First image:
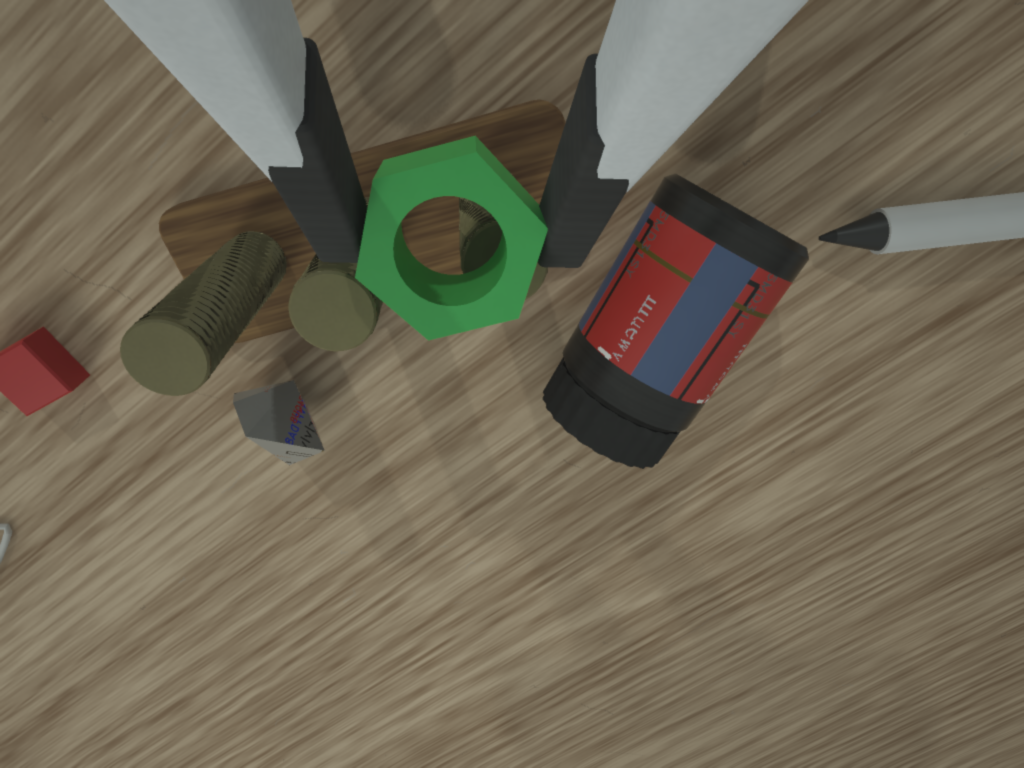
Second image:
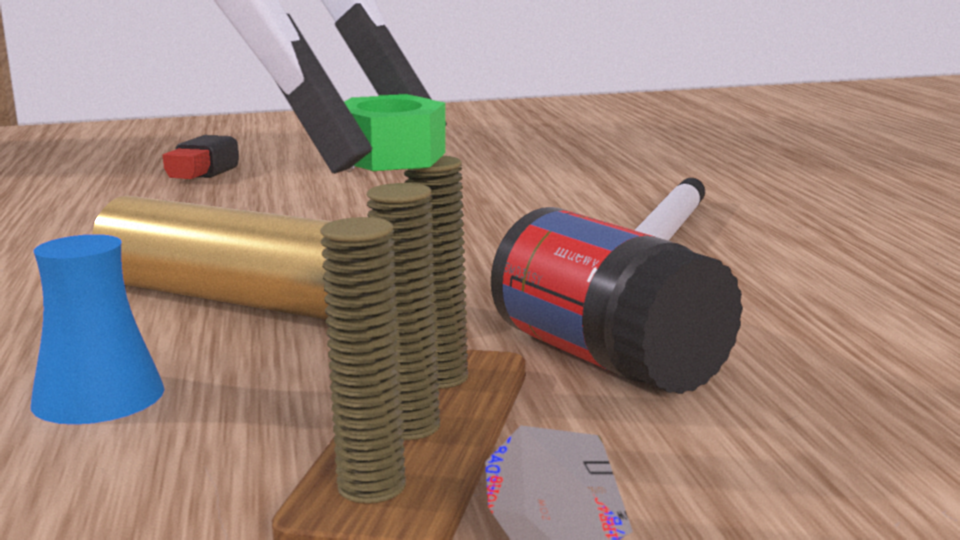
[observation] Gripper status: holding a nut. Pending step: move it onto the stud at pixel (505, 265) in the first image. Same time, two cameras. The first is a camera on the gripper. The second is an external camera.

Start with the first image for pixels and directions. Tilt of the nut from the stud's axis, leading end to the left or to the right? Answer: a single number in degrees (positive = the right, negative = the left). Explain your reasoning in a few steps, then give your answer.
Leading end at [452, 226]
10 mm back along its center line: [451, 245]
If it were straight, that would be at [452, 242]
The difference has a component of 1.6 px to the left
At about 6.57 px/mm, that's 1.6 / 6.57 = 0.2 mm
Its tail end leans asin(0.2 / 10) = 1° that way, so its leading end points to the right
Final answer: 1
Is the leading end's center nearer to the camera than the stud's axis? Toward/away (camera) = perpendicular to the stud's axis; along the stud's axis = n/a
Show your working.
The first image: leading end at [452, 226], stud at [505, 265]
The second image: leading end at [390, 157], stud at [432, 161]
Let g be the gap along the axis, d the offset away from the first image's camera, and s the offset to the right in the first image
s ≈ -8.1 mm
In the first image it looks -8.1 mm out along the axis: 0.3 g + 0.95 d + 0.11 s = -8.1
In the second image it looks 1.3 mm out along the axis: 0.98 g - 0.09 d + 0.2 s = 1.3
Solving: g = 2.2 mm, d = -8.3 mm
Final answer: Yes
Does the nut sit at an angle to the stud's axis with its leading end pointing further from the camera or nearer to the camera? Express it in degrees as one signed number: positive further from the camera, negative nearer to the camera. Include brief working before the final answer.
If it were straight, the nut would be seen about 14° from end-on
It's seen about 16° from end-on
Its tail end leans 16 - 14 = 2° further from the camera, so its leading end points nearer to the camera
Final answer: -2
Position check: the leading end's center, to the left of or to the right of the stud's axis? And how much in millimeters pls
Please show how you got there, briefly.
Leading end at [452, 226], stud at [505, 265]
Gap along the axis ≈ 2.2 mm
Pushed straight on, it lands at [452, 223]
Its miss has a component of 47.2 px to the left
Scale that way ≈ 5.81 px/mm
Offset = 47.2 / 5.81 = 8.1 mm
Final answer: Left, 8.1 mm
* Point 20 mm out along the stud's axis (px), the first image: [514, 305]
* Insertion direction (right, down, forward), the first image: [-0.08, -0.48, 0.87]
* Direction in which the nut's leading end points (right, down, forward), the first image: [-0.06, -0.52, 0.85]
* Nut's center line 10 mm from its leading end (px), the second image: [389, 119]
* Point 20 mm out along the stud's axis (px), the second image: [429, 85]
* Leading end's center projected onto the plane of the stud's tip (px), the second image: [390, 165]
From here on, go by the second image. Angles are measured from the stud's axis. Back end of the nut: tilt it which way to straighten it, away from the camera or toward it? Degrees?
Away from the camera, 2°
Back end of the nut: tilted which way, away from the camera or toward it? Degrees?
Toward the camera, 2°
